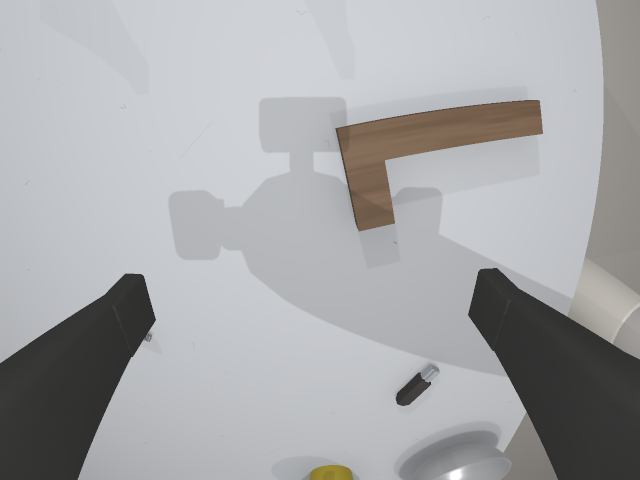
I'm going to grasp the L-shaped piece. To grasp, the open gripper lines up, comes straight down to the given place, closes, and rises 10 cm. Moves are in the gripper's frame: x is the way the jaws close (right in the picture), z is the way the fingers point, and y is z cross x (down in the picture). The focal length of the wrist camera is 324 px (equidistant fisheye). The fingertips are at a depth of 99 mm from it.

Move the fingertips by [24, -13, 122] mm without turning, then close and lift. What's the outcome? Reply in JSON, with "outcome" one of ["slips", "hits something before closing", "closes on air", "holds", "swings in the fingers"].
{"outcome": "holds"}

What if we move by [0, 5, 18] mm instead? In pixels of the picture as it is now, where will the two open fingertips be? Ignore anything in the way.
[171, 285] and [451, 281]

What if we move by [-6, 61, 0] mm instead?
[178, 411] and [425, 410]

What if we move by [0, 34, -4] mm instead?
[171, 378] and [455, 373]

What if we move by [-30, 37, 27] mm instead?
[138, 331] and [367, 335]

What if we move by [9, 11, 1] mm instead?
[181, 325] and [485, 316]

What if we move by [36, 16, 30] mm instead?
[268, 295] and [503, 285]

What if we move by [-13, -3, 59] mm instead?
[175, 229] and [396, 226]

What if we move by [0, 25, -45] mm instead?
[121, 451] and [508, 443]
